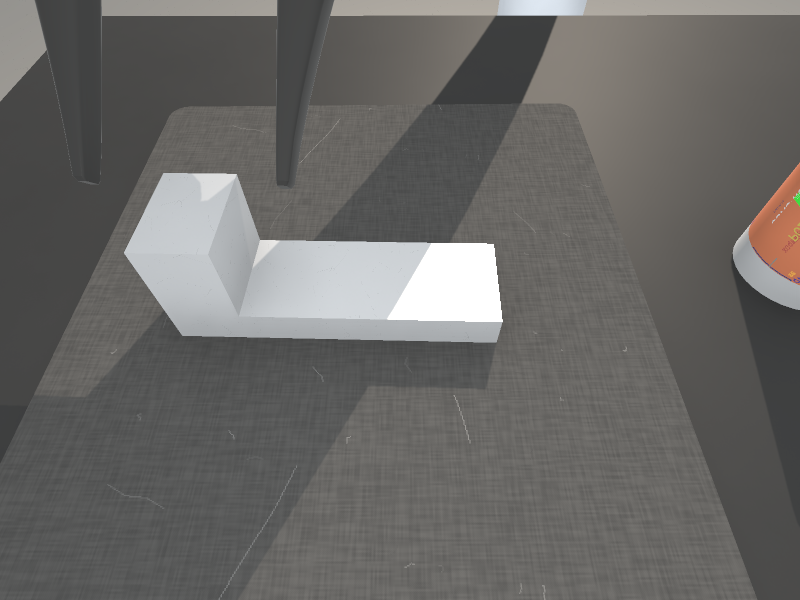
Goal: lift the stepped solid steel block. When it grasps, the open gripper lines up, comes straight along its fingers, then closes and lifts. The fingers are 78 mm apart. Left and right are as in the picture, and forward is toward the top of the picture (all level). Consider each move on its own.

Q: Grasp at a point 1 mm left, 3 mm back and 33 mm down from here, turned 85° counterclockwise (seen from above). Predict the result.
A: It swings in the fingers, since they grip too far from its center of mass.

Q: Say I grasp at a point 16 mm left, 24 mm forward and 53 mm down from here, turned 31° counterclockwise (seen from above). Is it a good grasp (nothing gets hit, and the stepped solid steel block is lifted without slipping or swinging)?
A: No
